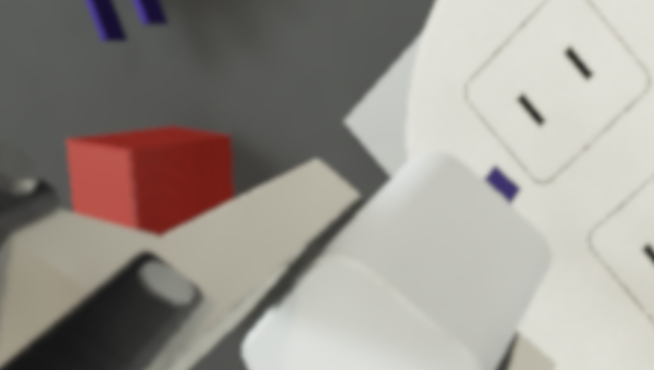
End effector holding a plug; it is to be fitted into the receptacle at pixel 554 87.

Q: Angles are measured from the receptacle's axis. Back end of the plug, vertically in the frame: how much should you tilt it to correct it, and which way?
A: 18°, up

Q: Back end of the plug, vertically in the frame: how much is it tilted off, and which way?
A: 18°, down

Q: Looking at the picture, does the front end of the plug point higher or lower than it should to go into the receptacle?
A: higher

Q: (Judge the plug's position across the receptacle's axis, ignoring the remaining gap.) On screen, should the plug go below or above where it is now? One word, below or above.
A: above

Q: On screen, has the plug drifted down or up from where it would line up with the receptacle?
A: Down

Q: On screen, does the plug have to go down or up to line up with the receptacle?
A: Up

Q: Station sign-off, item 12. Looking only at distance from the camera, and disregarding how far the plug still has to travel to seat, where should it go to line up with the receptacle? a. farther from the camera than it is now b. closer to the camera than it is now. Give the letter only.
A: b
